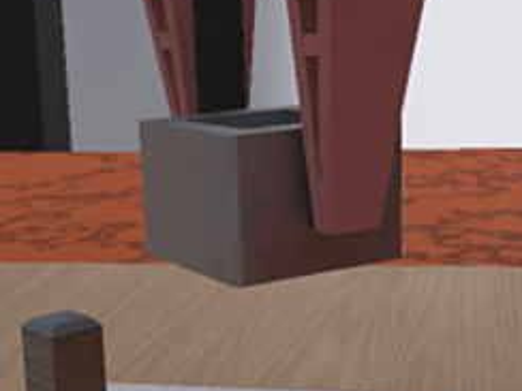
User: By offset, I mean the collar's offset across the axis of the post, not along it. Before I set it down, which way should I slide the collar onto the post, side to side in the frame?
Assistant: Left

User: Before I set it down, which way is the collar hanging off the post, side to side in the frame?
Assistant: Right

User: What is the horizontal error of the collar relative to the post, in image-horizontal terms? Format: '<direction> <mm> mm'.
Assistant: right 30 mm

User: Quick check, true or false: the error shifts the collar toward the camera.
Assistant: False
